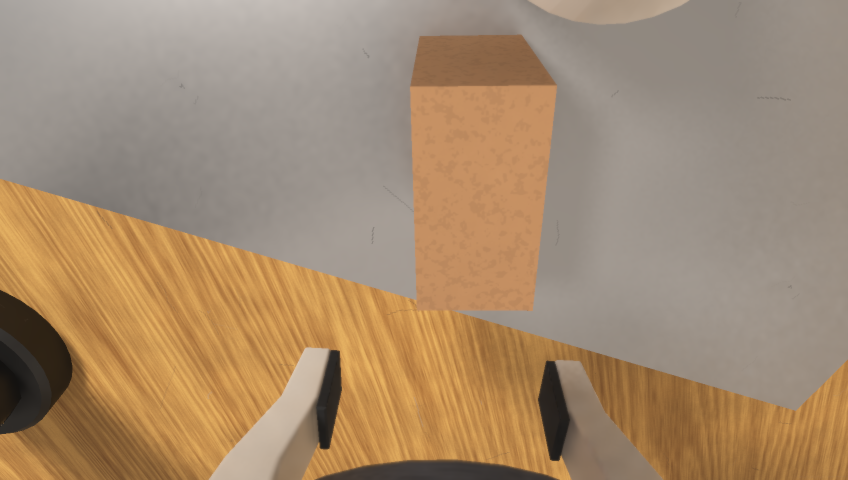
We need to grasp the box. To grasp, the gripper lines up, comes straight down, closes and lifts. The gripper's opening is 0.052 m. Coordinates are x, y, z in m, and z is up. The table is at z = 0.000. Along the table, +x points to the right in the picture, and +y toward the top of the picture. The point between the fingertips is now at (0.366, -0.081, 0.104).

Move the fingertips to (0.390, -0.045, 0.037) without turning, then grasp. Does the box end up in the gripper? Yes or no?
No

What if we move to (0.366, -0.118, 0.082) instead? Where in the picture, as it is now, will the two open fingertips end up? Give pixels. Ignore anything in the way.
(360, 405) and (518, 413)

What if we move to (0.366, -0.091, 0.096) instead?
(348, 375) and (533, 385)

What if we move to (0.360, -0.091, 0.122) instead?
(307, 454) and (524, 465)

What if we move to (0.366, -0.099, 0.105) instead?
(345, 421) and (534, 430)

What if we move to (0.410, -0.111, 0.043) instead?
(487, 316) and (623, 322)

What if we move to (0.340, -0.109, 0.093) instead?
(268, 412) and (439, 420)

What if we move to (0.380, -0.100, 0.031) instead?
(409, 274) and (541, 280)
